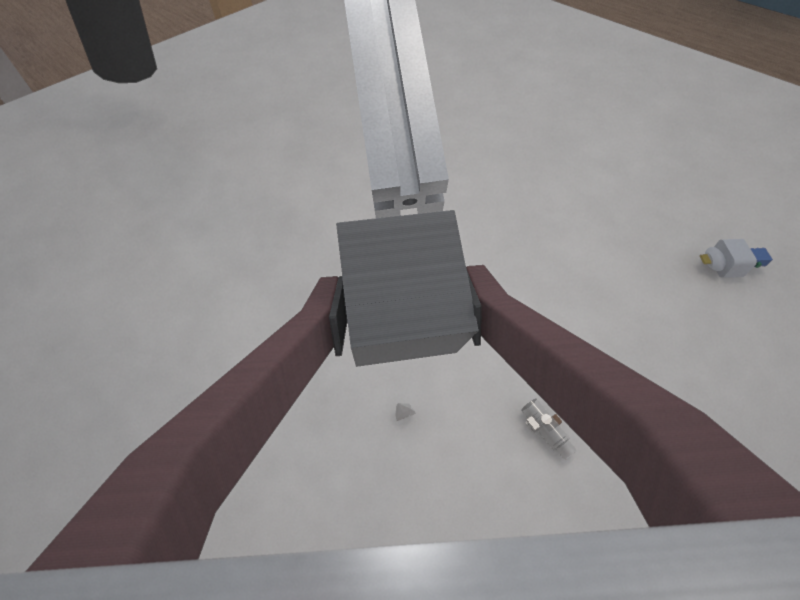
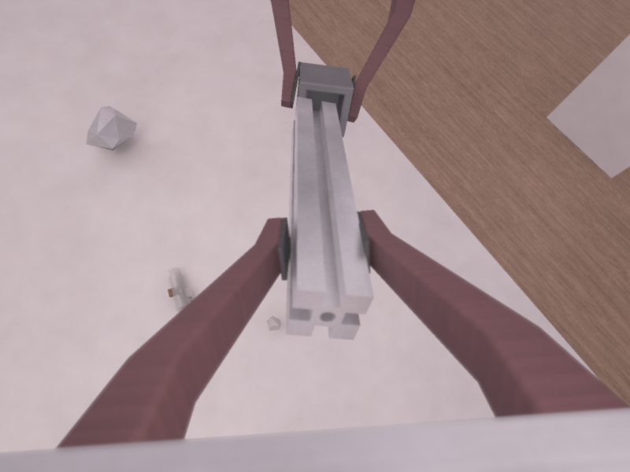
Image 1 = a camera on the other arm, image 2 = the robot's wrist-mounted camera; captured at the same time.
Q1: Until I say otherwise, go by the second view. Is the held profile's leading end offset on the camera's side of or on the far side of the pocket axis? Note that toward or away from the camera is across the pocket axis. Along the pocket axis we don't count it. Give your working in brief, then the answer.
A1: The second view: leading end at (313, 118), pocket at (323, 111)
The first view: leading end at (409, 202), pocket at (393, 239)
Let g be the gap along the axis, d the offset away from the second view's camera, and s the offset to the right in the second view
s ≈ -5.8 mm
In the second view it looks 2.9 mm out along the axis: 0.42 g + 0.9 d + 0.03 s = 2.9
In the first view it looks 9.6 mm out along the axis: 0.92 g - 0.38 d + 0.12 s = 9.6
Solving: g = 10.6 mm, d = -1.5 mm
So: camera's side
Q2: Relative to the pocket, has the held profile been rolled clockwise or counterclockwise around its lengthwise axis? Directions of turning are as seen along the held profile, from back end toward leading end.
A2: clockwise
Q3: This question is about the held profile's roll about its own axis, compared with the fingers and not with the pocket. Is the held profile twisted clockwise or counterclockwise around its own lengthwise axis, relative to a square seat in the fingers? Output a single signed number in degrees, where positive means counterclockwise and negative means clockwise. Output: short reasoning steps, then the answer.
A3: Across its leading end, its midline runs from (294, 115) to (331, 121)
Square in the fingers, that would run from (294, 120) to (331, 116)
So it's rolled about 16° clockwise
So: -16
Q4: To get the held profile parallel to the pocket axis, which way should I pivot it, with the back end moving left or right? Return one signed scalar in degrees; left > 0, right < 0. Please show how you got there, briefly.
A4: Leading end at (313, 118)
50 mm back along its center line: (316, 167)
If it were straight, that would be at (315, 171)
The difference has a component of 1.2 px right
At about 2.32 px/mm, that's 1.2 / 2.32 = 0.5 mm
Its back end leans asin(0.5 / 50) = 1° that way, so its leading end points left
So: 1
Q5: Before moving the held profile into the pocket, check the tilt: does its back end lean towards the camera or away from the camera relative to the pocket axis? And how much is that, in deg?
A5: towards, 2 degrees
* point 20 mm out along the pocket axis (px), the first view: (383, 174)
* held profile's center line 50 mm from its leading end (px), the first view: (385, 51)
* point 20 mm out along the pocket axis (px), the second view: (325, 128)
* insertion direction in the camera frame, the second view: [-0.03, -0.69, 0.72]
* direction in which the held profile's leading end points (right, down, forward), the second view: [-0.03, -0.67, 0.75]
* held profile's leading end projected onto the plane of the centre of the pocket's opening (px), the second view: (312, 109)
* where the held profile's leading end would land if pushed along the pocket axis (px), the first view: (415, 236)
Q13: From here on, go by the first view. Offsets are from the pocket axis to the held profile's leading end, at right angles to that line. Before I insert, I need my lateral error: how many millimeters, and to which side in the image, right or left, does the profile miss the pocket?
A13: 6.0 mm, right
